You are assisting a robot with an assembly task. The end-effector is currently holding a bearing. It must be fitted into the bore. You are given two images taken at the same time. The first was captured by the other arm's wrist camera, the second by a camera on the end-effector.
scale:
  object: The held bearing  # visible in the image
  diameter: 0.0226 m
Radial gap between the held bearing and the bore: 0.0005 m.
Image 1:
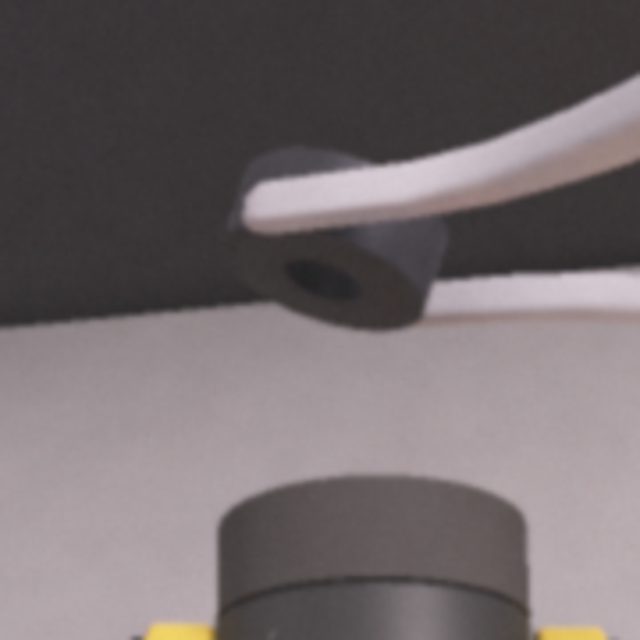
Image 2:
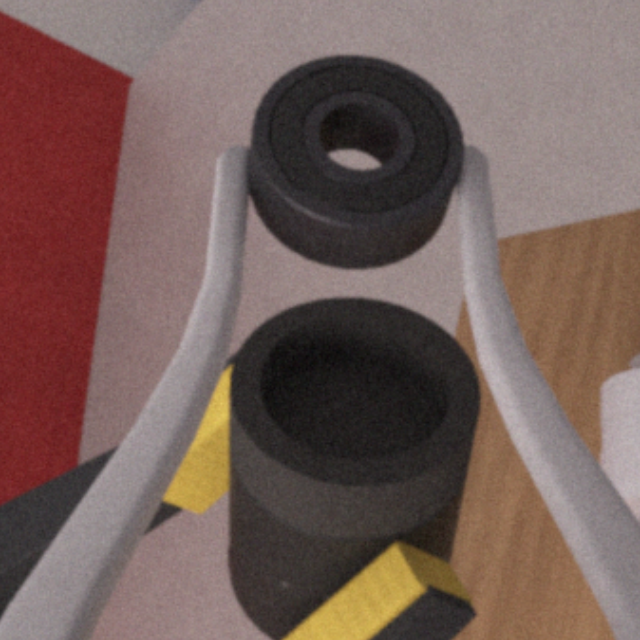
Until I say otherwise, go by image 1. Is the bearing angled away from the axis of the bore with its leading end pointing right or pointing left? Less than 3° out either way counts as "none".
Left

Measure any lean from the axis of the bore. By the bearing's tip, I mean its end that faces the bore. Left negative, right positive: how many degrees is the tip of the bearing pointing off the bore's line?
-17°

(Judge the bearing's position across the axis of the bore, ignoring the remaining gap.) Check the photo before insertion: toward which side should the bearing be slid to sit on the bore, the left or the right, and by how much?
The right, 4.8 mm

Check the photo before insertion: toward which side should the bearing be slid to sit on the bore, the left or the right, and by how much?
The right, 4.8 mm

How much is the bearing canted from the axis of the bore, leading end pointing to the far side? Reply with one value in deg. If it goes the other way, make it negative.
5

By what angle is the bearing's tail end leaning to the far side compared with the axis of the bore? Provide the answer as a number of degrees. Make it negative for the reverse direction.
-5

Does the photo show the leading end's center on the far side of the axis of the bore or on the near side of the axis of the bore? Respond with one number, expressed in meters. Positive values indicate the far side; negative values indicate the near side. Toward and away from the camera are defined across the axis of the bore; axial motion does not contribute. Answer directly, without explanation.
-0.0004

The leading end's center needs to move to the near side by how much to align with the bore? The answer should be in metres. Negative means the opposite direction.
-0.0004

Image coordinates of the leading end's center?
(323, 280)

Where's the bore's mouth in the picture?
(371, 533)

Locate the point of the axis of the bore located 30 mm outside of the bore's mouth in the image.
(368, 267)

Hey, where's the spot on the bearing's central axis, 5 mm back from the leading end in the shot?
(336, 238)

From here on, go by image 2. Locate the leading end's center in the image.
(349, 181)

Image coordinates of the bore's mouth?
(355, 383)

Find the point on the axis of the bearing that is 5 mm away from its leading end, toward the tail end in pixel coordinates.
(355, 155)

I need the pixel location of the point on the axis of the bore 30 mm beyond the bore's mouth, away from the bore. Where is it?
(374, 193)

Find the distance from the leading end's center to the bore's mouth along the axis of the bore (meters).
0.0282 m

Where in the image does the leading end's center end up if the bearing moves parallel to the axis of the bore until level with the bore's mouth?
(335, 358)

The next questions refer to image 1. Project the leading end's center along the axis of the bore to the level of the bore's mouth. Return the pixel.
(323, 532)

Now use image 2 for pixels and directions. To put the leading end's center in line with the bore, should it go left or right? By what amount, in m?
Right, 0.0028 m

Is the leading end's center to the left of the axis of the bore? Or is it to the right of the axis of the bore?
Left
